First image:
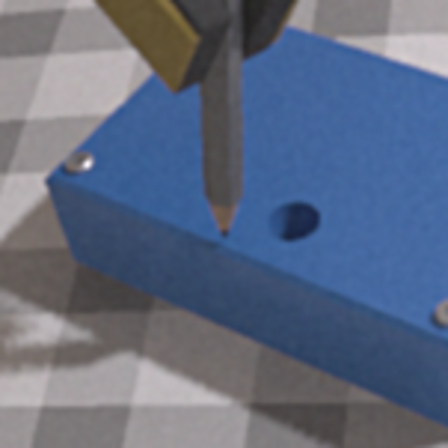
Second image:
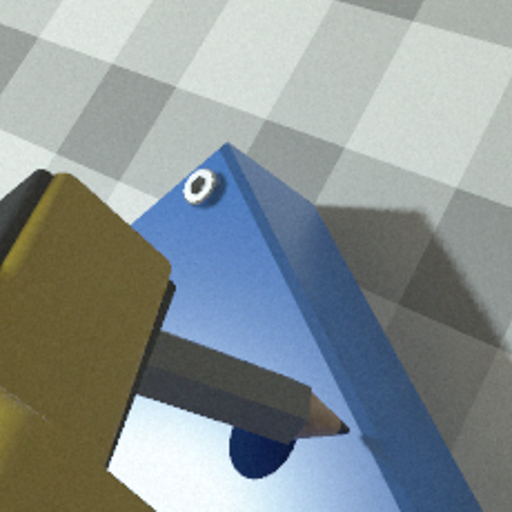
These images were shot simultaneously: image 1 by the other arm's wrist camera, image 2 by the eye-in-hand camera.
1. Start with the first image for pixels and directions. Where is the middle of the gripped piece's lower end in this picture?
(224, 236)
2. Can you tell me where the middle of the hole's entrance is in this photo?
(293, 221)
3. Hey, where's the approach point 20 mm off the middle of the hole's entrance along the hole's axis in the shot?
(276, 138)
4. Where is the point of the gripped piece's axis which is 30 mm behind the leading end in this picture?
(220, 98)
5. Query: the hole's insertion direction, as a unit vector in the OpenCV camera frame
[0.07, 0.63, 0.78]
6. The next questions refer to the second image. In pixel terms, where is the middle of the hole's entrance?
(263, 435)
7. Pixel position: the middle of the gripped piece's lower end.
(347, 430)
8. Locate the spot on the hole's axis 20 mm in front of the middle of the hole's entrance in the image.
(160, 383)
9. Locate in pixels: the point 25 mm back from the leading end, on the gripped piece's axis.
(185, 374)
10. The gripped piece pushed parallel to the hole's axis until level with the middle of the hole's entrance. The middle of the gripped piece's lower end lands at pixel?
(354, 434)
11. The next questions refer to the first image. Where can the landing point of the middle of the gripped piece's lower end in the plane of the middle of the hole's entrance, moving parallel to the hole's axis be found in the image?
(226, 242)
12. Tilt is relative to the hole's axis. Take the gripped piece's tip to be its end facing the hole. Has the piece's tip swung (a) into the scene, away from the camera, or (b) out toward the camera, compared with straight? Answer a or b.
b
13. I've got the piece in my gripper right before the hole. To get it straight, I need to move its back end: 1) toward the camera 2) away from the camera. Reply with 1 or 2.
1
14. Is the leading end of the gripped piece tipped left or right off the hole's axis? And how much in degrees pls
left, 9.9 degrees
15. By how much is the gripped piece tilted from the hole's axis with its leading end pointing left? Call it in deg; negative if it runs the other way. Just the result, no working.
9.9
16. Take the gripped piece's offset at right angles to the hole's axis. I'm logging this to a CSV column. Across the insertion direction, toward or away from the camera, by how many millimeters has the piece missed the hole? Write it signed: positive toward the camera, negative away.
1.0
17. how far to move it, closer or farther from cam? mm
farther, 1.0 mm
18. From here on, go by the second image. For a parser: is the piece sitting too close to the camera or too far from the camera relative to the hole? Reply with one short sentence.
It is too close to the camera.
